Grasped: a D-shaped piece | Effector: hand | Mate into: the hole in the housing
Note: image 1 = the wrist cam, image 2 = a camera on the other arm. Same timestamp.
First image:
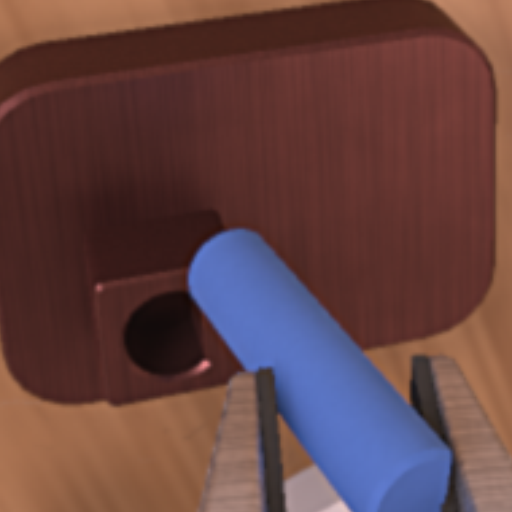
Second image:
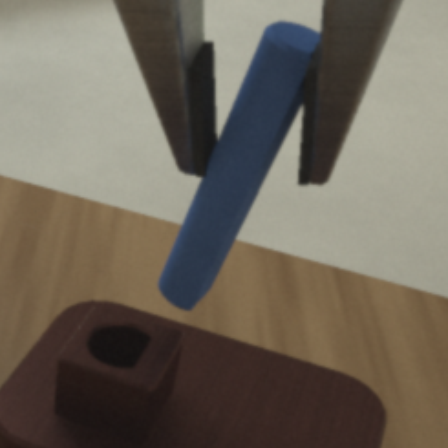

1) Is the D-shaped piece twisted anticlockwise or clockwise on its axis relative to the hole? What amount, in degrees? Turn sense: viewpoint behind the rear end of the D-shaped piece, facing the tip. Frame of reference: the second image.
8 degrees clockwise

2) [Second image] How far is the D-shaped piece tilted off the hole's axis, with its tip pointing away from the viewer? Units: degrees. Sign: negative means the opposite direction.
2

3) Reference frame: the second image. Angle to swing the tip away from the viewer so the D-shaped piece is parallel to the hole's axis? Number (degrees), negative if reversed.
-2

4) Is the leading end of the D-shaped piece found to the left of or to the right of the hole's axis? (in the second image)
right

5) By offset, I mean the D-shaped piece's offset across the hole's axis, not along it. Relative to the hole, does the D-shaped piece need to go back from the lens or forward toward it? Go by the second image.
Forward toward the lens, 8.5 mm.

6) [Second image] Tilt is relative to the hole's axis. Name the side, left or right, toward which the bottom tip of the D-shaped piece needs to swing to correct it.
right

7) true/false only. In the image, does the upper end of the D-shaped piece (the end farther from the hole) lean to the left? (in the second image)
false
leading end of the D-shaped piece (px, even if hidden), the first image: (229, 268)
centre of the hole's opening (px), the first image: (173, 336)
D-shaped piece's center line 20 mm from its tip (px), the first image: (318, 378)
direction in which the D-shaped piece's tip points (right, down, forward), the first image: [-0.42, -0.29, 0.86]
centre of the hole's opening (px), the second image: (122, 344)
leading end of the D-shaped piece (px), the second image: (185, 293)
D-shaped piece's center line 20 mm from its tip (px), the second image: (239, 176)
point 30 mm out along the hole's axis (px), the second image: (151, 147)
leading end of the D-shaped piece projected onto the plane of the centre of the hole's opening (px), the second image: (179, 319)
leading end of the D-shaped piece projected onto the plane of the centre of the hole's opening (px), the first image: (219, 243)

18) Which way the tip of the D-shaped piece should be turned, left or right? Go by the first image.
It should be turned to the right.

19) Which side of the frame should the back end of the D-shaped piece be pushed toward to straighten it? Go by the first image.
Left
